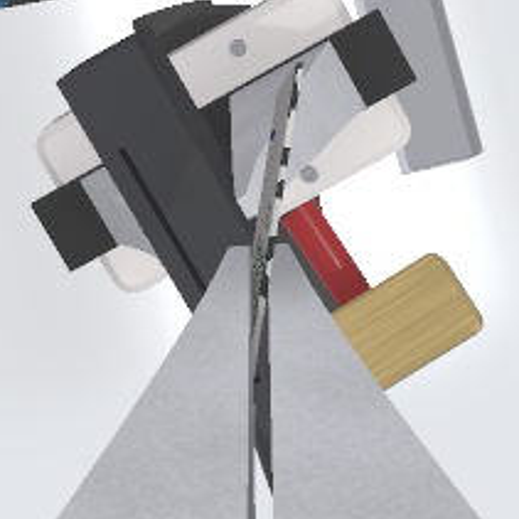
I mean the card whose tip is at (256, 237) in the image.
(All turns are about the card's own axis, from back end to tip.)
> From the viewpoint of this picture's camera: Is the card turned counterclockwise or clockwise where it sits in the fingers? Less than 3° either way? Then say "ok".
Clockwise
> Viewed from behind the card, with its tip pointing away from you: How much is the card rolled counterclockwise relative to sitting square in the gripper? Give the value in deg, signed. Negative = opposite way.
-12
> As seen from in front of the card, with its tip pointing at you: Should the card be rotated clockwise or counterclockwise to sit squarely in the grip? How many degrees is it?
12° clockwise
